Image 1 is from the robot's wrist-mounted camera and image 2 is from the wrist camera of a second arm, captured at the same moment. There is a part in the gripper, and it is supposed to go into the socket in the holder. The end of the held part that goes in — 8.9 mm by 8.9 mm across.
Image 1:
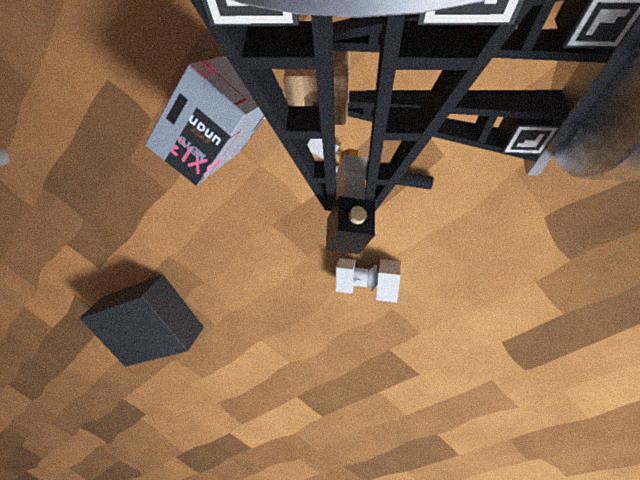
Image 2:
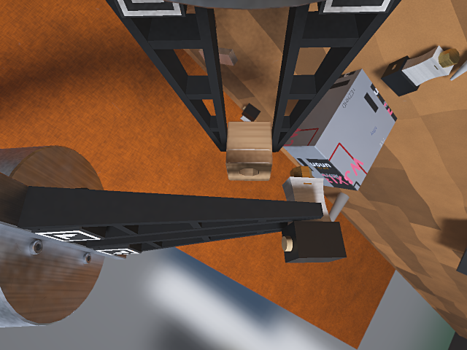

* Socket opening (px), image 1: (316, 102)
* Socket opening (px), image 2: (248, 172)
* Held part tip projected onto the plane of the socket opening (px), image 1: (351, 147)
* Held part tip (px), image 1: (350, 155)
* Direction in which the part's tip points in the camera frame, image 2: [-0.04, -0.91, 0.42]
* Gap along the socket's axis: 4.3 mm
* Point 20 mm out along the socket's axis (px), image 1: (312, 144)

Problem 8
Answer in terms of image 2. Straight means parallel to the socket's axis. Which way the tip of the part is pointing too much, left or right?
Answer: It points too much to the left.

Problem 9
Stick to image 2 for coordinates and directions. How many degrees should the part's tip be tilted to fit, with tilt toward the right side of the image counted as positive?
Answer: 5°
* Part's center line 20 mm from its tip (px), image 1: (349, 197)

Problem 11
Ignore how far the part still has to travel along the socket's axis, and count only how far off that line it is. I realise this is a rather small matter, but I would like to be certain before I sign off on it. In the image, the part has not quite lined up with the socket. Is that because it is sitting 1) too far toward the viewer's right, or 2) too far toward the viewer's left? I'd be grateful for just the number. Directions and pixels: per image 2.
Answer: 1

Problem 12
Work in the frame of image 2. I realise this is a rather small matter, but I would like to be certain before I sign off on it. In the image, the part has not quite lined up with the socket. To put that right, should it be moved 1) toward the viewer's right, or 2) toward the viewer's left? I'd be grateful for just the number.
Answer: 2

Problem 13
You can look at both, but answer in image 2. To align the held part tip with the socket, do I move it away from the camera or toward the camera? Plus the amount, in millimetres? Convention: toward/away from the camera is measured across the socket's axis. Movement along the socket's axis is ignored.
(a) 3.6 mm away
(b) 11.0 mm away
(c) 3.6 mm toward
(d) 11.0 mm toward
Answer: b

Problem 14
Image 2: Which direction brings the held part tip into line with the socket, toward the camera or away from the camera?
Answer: Away
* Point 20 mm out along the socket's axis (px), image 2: (248, 210)
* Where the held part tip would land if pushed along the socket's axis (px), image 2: (299, 161)
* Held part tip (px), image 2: (300, 170)
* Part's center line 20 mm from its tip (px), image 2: (307, 212)
